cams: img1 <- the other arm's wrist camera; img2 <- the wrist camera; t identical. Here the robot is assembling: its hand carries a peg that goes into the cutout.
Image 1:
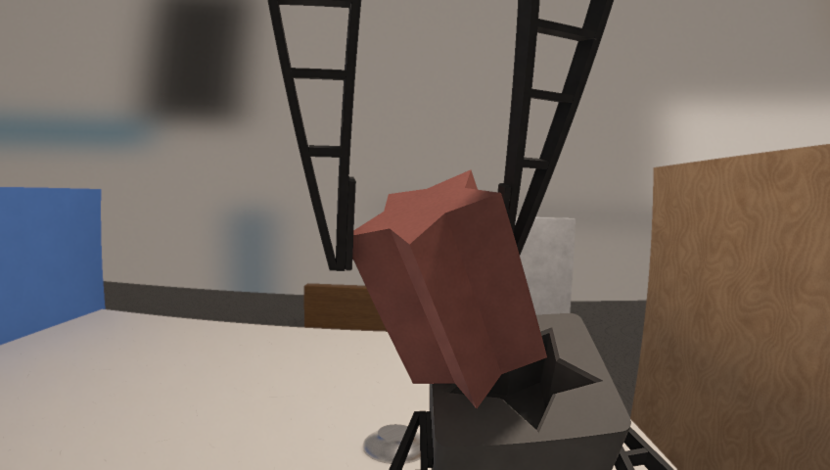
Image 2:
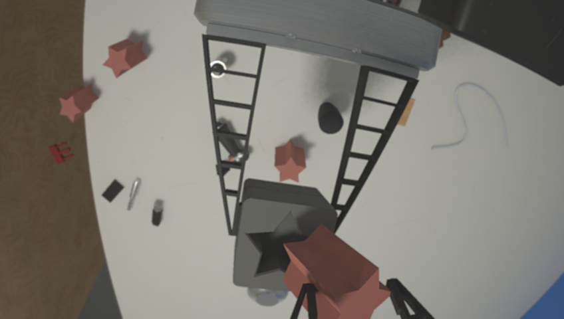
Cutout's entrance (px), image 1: (521, 369)
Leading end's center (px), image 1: (478, 357)
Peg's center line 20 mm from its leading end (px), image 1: (457, 299)
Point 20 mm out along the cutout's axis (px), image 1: (529, 313)
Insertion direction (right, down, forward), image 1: [0.02, 0.90, 0.43]
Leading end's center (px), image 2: (309, 256)
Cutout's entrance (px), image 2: (284, 249)
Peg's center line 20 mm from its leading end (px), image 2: (328, 275)
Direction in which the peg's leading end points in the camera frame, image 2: [-0.42, -0.24, 0.88]
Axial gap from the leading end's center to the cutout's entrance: 6.2 mm
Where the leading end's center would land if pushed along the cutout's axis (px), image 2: (306, 251)
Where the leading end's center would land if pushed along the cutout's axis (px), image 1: (477, 373)

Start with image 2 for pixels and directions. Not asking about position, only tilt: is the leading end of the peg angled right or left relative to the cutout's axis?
Left

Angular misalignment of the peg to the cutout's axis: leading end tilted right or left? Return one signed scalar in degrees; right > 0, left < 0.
-16

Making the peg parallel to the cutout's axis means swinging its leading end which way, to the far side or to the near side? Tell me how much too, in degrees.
Far side, 11°

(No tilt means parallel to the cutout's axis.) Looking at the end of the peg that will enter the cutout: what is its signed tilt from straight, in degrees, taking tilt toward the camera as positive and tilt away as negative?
11°

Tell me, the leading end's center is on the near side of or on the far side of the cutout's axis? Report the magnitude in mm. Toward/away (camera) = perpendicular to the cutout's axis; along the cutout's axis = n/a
Far side, 5.4 mm

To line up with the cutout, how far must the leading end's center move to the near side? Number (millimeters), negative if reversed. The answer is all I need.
5.4

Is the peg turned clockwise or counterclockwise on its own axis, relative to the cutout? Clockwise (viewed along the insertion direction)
Clockwise
